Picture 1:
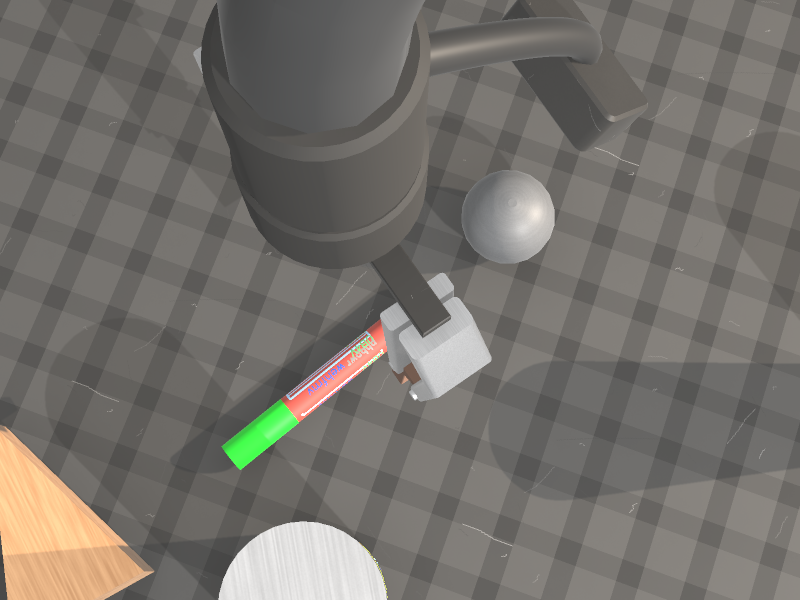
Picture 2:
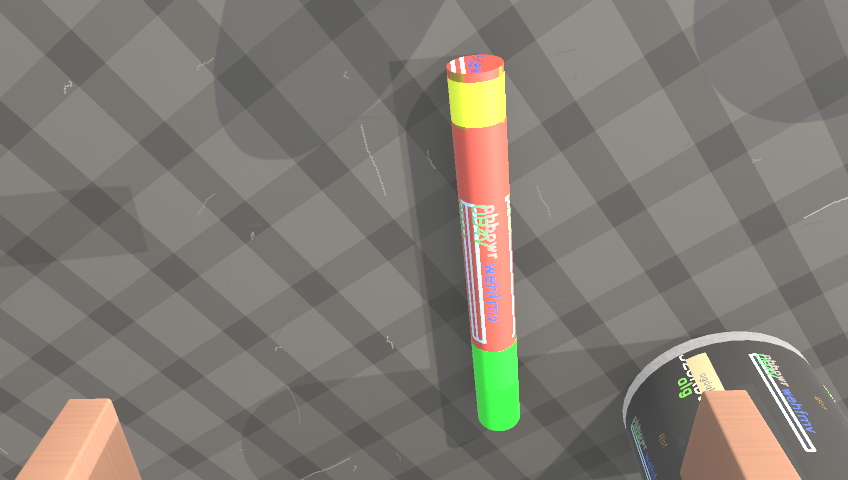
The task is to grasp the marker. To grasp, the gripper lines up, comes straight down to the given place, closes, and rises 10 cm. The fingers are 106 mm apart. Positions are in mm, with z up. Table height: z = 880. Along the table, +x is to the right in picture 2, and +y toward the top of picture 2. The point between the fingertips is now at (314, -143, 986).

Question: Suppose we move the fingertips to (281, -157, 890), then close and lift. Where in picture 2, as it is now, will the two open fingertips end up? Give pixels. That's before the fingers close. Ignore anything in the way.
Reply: (146, 236) and (477, 230)

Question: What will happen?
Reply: A finger hits the marker on the way in.

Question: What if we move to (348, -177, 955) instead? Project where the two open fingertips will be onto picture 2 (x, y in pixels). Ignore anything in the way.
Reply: (335, 438) and (754, 433)

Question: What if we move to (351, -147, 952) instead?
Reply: (340, 340) and (797, 334)

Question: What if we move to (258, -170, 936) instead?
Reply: (12, 365) and (400, 359)

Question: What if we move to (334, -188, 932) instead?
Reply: (298, 401) and (662, 397)

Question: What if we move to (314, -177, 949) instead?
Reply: (210, 421) and (615, 416)

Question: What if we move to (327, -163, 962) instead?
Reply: (239, 418) and (692, 412)
